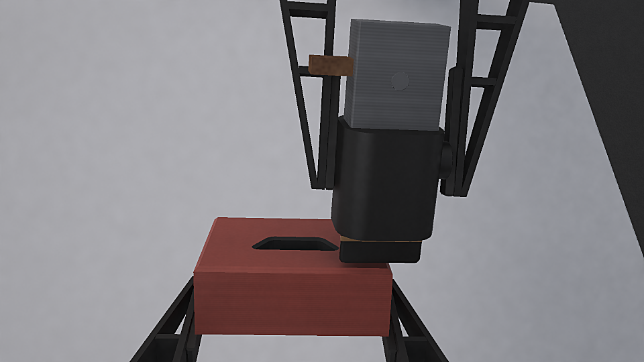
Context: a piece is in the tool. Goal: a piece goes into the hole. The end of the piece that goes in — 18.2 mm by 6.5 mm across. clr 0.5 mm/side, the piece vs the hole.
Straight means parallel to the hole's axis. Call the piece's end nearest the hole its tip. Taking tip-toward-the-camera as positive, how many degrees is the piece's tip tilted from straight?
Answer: -2 degrees

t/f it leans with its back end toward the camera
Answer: true

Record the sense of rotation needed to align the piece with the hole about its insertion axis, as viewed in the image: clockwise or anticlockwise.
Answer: clockwise

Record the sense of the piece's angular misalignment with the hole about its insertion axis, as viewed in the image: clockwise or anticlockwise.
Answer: anticlockwise

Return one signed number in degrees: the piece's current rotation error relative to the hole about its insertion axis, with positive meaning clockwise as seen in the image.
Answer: -5

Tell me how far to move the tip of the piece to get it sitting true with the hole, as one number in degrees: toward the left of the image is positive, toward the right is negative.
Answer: -2°

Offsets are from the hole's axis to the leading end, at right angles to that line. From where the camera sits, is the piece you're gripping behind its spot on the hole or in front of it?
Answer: In front

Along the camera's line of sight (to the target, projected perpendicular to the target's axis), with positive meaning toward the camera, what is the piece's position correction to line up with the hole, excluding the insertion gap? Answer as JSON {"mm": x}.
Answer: {"mm": -8.7}

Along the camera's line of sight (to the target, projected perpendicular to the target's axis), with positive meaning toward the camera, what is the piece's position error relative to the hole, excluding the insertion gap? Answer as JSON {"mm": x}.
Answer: {"mm": 8.7}

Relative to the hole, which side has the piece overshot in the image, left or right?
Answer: Right
